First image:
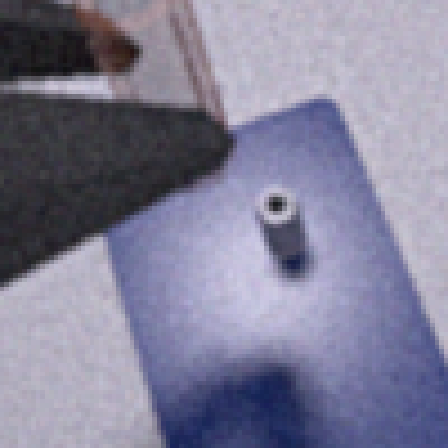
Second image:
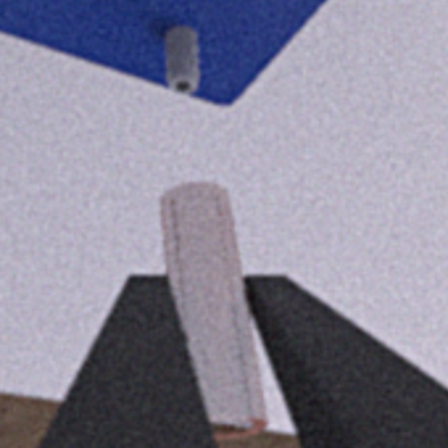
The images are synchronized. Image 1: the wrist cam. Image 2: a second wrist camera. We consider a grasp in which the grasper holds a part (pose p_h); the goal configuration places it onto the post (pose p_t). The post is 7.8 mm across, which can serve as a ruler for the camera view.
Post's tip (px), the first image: [276, 204]
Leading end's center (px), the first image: [190, 154]
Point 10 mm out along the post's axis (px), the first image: [270, 181]
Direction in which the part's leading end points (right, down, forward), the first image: [0.14, 0.53, 0.84]
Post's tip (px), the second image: [183, 86]
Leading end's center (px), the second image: [194, 199]
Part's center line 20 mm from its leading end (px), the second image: [208, 305]
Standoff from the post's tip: 38.4 mm
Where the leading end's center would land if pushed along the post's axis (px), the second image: [186, 51]
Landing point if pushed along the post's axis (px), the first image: [227, 249]
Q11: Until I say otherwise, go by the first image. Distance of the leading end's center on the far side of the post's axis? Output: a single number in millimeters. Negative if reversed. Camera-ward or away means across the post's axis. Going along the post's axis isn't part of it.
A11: -5.1
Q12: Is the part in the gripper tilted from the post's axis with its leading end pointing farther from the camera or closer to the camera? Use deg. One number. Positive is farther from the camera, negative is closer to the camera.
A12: -5
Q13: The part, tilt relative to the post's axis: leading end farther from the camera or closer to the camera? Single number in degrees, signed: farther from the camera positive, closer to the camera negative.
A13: -5
